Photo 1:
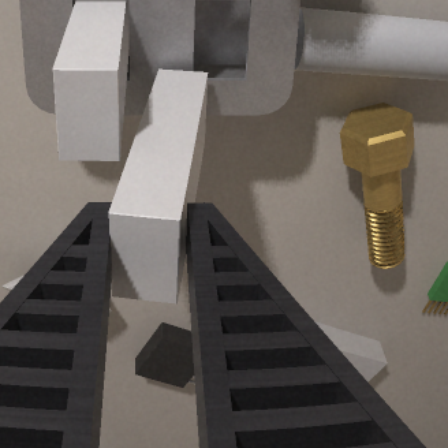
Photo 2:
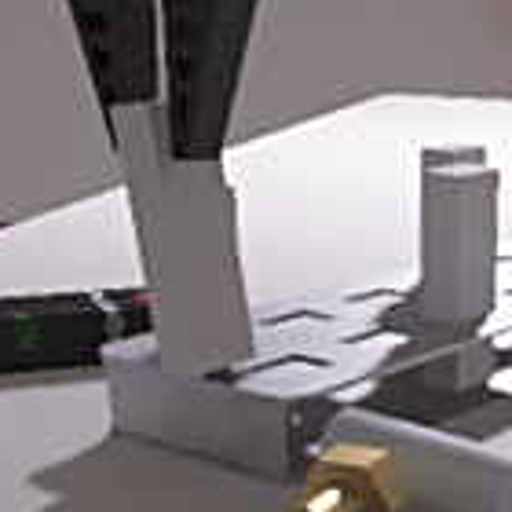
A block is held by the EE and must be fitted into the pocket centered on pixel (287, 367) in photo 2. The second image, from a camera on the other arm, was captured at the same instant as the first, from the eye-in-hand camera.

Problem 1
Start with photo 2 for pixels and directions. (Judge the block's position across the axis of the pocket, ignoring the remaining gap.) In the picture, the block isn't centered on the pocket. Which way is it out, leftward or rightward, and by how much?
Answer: Leftward, 17.4 mm

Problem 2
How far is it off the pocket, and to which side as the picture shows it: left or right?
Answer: 17.4 mm to the left

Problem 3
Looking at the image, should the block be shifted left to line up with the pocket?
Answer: No

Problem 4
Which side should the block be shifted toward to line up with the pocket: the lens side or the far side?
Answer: the far side

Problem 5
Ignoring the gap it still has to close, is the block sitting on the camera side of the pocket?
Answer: Yes

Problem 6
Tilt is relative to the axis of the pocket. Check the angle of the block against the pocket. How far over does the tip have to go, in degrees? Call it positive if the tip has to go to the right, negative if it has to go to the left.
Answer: -6°

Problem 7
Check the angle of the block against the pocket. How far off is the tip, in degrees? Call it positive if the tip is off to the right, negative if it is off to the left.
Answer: +6°

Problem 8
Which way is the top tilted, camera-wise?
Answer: Away from the camera.
